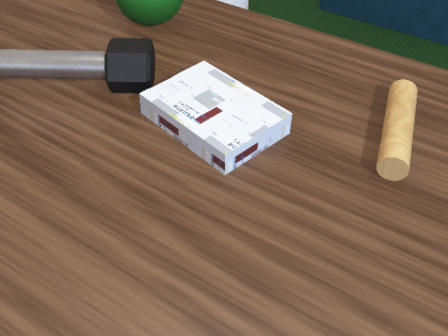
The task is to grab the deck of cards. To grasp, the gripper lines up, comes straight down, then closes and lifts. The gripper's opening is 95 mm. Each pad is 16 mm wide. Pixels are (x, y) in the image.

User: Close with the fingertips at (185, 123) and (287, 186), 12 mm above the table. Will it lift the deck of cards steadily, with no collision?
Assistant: No.
